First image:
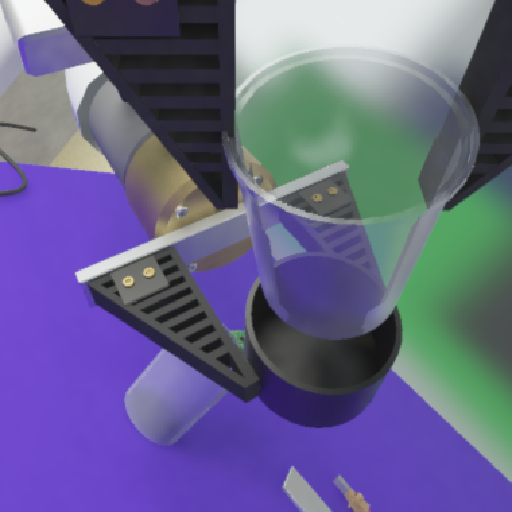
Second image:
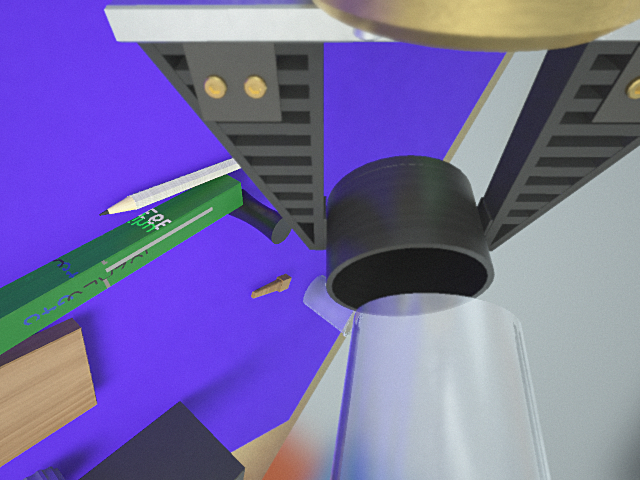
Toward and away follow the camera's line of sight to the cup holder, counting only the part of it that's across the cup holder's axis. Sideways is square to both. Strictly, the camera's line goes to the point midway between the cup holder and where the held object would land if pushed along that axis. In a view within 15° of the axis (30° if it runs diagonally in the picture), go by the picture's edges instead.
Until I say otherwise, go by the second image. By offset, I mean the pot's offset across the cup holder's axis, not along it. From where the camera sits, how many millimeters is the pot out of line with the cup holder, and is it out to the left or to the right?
5 mm, to the right

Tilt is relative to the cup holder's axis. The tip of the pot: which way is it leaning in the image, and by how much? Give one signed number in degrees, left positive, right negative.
-7°

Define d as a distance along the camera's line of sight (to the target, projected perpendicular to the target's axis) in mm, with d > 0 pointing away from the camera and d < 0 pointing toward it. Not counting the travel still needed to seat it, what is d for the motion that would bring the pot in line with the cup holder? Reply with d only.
4
